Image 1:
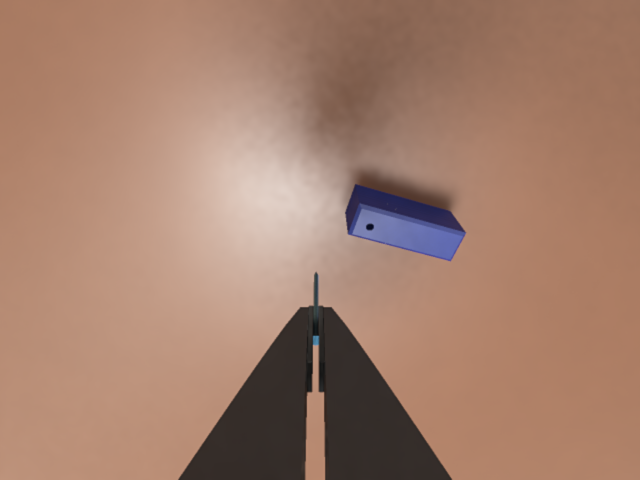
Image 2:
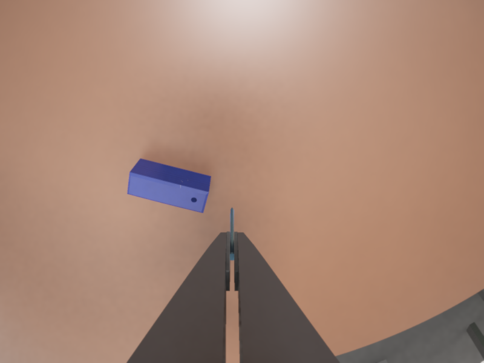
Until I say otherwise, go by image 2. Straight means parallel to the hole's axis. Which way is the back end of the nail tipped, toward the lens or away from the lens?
Away from the lens
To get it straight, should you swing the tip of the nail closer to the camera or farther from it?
farther
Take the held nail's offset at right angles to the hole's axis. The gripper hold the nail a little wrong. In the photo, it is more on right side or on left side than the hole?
Right side
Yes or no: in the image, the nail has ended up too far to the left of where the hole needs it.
No
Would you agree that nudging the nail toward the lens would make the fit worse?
Yes
